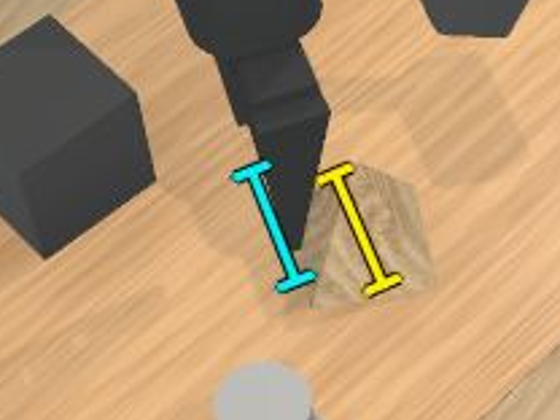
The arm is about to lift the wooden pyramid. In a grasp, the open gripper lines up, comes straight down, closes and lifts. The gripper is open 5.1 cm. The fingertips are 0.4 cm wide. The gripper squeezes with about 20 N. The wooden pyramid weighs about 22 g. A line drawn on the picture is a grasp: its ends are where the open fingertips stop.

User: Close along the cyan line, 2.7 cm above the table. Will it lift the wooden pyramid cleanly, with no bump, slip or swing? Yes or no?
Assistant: No
